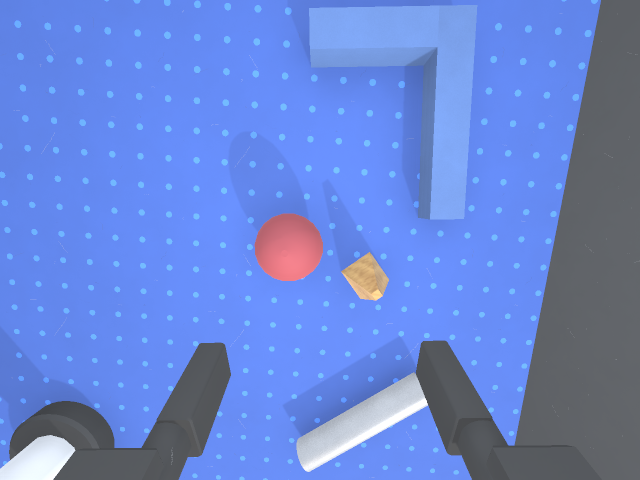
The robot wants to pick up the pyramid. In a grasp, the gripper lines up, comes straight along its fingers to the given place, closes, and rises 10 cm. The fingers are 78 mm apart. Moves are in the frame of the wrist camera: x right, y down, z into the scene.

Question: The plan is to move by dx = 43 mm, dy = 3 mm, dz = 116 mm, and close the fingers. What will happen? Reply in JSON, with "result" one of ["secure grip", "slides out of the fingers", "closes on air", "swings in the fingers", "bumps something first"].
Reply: {"result": "slides out of the fingers"}
